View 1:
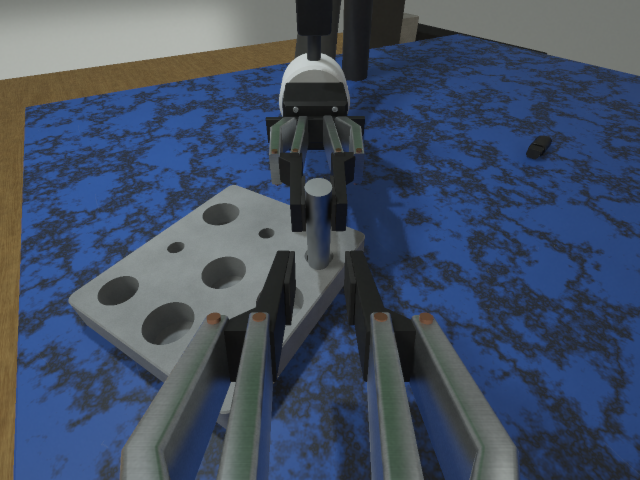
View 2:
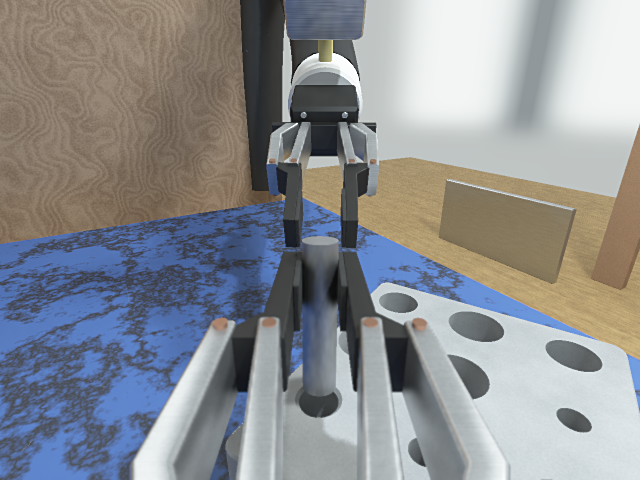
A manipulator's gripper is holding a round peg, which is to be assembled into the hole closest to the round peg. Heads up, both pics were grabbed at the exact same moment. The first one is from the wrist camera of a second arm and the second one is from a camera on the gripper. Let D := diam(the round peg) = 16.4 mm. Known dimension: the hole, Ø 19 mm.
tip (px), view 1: [318, 261]
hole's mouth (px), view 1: [318, 255]
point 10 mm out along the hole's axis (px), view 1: [318, 246]
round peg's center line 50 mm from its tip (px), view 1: [318, 214]
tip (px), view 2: [319, 385]
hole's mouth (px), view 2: [318, 398]
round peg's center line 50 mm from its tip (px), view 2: [319, 290]
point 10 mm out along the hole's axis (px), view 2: [318, 382]
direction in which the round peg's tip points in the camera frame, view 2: [-0.01, 0.97, 0.24]
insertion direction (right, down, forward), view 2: [0.00, 0.93, 0.37]
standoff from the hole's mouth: 1.3 mm
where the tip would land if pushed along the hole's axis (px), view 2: [319, 387]
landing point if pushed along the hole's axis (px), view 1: [318, 262]

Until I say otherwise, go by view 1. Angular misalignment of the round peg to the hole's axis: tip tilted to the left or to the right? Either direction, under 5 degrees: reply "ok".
ok

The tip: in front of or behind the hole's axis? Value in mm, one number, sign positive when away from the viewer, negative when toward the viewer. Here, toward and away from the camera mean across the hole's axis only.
-7.2

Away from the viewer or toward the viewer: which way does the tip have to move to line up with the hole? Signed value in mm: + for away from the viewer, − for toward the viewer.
7.2

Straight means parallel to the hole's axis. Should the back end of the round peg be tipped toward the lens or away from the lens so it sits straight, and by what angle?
Away from the lens, 8°

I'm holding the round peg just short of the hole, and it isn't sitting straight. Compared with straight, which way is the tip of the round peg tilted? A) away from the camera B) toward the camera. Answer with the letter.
A

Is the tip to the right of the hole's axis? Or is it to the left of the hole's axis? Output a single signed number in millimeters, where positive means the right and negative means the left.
-0.1
